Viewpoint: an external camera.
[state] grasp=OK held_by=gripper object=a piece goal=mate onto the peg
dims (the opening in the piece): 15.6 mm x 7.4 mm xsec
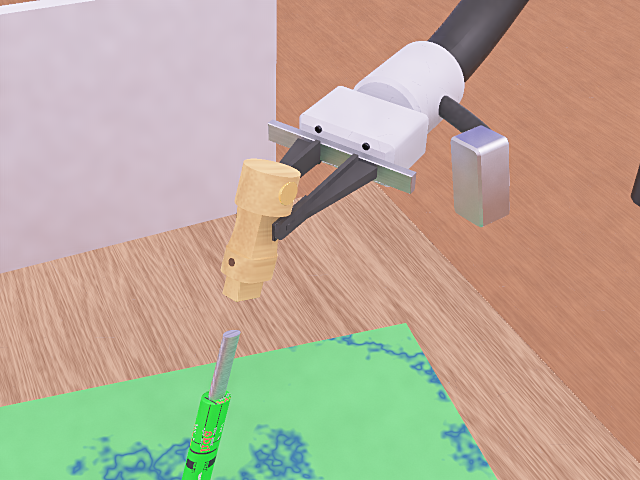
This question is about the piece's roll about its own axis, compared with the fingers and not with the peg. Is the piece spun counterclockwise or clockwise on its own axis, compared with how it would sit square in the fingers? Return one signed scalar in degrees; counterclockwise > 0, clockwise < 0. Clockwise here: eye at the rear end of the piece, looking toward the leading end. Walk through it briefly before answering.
Across its leading end, its midline runs from [234, 291] to [248, 299]
Square in the fingers, that would run from [232, 291] to [249, 299]
So it's rolled about 10° clockwise
Answer: -10
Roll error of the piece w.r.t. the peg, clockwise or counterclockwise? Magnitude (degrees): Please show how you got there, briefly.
Across its leading end, its midline runs from [234, 291] to [248, 299]
Matched to the peg, that would run from [232, 291] to [249, 299]
So it's rolled about 10° clockwise
Answer: 10 degrees clockwise
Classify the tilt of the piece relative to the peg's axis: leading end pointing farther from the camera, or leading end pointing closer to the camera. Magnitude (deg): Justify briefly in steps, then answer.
If it were straight, the piece would be seen about 68° from end-on
It's seen about 68° from end-on
Its rear end leans 68 - 68 = 0°
Answer: 0 degrees
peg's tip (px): [231, 333]
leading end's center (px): [241, 295]
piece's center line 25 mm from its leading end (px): [251, 255]
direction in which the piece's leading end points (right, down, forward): [-0.25, 0.92, 0.29]
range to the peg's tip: 51.2 cm
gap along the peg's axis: 22.7 mm
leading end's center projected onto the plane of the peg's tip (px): [232, 331]
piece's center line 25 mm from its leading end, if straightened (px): [251, 255]
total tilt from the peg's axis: 0 degrees
